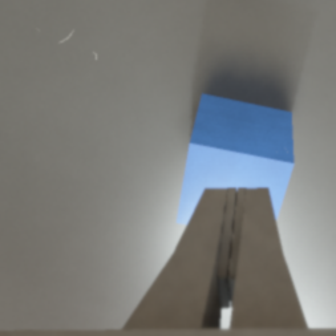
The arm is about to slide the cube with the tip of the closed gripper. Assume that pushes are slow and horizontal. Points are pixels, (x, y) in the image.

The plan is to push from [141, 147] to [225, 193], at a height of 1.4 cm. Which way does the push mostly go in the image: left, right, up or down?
right

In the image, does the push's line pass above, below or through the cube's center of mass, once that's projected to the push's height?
Below it

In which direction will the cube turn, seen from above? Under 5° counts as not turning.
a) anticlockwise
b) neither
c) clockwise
a
